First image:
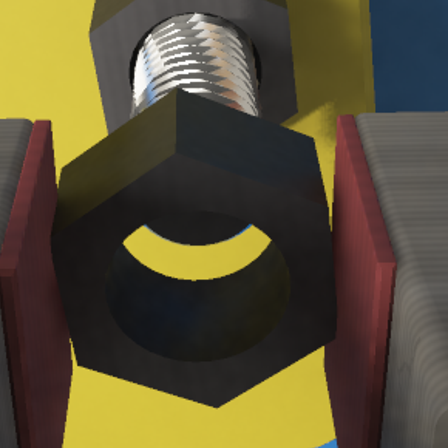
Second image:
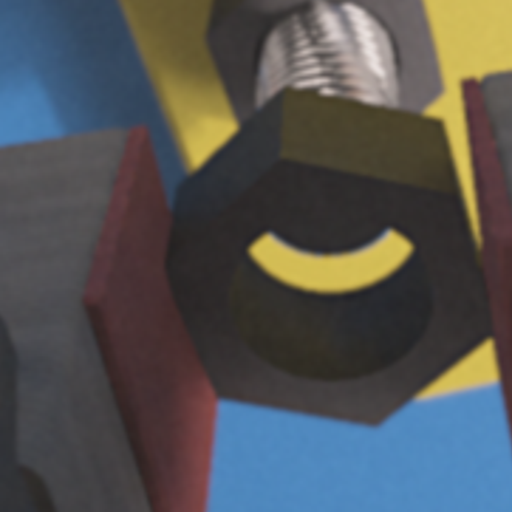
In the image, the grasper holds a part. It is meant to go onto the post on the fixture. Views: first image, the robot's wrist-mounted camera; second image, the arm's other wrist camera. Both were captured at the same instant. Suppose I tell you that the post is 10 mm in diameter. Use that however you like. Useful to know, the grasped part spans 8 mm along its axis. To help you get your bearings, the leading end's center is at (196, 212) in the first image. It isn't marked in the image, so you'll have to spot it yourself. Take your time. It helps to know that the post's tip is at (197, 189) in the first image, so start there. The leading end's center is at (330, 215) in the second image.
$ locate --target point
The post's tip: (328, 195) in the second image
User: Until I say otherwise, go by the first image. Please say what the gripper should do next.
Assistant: It's lined up and straight, so push it straight on.
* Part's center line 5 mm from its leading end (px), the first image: (197, 255)
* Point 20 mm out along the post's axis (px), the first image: (201, 390)
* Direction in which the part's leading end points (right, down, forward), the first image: [-0.02, -0.49, 0.87]
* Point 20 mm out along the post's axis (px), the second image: (332, 420)
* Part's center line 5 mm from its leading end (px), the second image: (331, 264)
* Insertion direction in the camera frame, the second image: [-0.02, -0.49, 0.87]
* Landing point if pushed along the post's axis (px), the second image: (330, 193)
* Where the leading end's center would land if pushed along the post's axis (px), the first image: (196, 191)
